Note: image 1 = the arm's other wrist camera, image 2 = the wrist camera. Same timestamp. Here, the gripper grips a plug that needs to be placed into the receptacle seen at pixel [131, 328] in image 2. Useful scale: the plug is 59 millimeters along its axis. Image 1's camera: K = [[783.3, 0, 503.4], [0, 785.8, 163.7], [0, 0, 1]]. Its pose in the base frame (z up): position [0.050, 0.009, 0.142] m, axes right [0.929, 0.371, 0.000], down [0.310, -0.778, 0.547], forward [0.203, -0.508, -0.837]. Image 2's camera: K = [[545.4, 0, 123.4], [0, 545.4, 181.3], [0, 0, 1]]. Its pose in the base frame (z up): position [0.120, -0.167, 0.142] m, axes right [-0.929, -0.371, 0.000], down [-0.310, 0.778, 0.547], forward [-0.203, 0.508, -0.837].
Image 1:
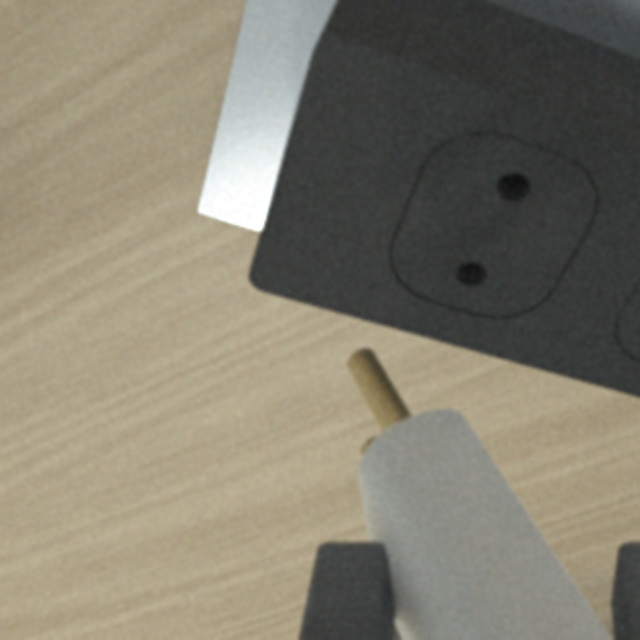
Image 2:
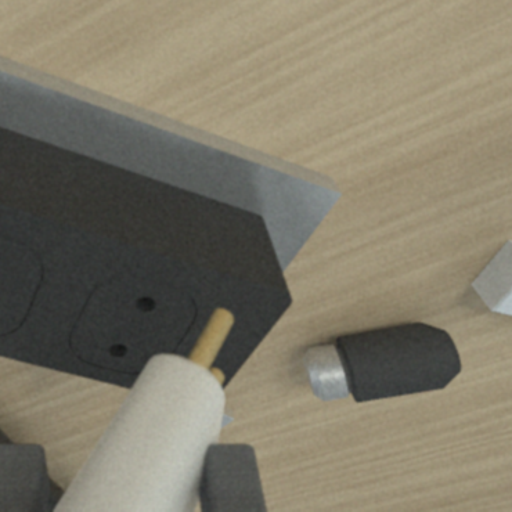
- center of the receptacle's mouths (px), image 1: [491, 232]
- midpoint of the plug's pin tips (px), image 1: [366, 402]
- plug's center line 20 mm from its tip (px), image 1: [421, 505]
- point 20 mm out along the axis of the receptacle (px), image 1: [489, 321]
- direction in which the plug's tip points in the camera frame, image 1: [-0.50, -0.46, 0.74]
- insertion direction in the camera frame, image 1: [0.00, -0.55, 0.84]
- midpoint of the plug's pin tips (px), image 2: [219, 345]
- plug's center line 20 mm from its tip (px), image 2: [180, 419]
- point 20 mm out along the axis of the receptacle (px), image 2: [132, 394]
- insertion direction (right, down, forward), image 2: [0.00, -0.55, 0.84]
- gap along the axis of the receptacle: 20.0 mm
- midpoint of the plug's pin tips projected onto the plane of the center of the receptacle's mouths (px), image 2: [208, 281]
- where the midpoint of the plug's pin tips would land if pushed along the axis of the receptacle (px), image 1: [383, 310]

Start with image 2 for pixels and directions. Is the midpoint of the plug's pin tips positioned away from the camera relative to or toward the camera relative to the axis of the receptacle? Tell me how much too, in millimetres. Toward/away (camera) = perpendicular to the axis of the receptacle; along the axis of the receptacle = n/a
14.7 mm toward

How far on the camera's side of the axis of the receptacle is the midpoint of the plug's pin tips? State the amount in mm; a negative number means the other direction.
14.7

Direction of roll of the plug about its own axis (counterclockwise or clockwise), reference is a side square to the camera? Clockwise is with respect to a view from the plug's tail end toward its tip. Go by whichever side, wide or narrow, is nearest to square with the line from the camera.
counterclockwise

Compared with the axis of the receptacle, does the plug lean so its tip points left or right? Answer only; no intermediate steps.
right

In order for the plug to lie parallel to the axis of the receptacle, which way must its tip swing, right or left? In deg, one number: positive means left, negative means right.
30

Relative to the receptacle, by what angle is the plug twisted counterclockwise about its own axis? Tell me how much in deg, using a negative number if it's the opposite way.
22

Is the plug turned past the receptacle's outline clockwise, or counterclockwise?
counterclockwise

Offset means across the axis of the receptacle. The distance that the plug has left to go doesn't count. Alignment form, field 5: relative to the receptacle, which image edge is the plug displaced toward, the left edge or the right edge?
Right edge

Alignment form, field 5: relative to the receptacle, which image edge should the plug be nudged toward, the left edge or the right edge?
Left edge
